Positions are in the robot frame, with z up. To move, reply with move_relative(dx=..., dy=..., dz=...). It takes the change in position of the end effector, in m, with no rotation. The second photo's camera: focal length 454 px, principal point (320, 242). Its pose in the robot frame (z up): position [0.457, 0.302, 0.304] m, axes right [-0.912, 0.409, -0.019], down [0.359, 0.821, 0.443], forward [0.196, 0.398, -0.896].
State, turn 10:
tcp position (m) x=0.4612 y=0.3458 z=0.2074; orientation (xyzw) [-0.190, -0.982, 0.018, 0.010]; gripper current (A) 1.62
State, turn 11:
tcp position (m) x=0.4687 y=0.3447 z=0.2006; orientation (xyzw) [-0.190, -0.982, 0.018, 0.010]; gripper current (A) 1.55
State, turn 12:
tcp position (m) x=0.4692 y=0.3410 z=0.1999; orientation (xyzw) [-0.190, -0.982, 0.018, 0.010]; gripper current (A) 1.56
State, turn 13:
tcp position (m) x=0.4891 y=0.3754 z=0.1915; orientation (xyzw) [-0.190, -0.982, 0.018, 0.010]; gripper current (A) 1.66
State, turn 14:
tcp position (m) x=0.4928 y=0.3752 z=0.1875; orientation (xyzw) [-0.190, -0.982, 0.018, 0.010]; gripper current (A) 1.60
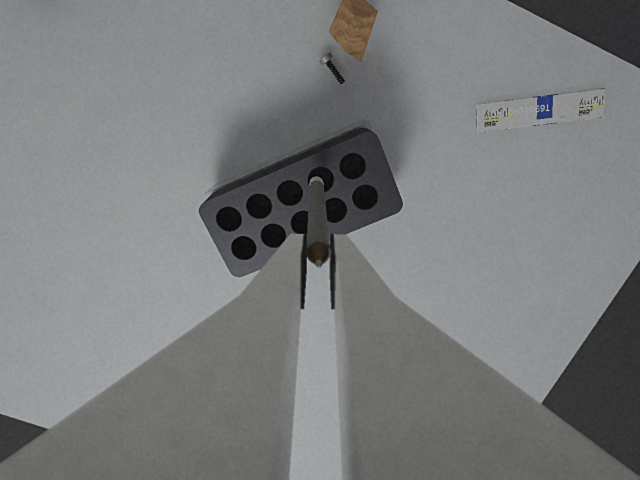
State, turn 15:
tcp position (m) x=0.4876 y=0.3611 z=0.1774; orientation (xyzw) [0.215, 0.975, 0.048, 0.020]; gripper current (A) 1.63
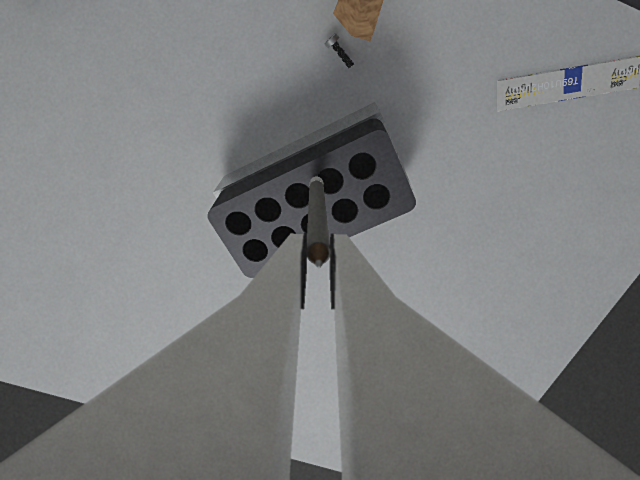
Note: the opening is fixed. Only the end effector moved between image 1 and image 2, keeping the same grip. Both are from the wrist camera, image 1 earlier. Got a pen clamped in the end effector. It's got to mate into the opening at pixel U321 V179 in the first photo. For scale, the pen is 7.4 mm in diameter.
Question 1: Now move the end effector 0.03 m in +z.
move_relative(dx=0.0000, dy=0.0000, dz=0.0300)
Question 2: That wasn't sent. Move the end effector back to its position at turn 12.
move_relative(dx=-0.0184, dy=-0.0201, dz=0.0225)
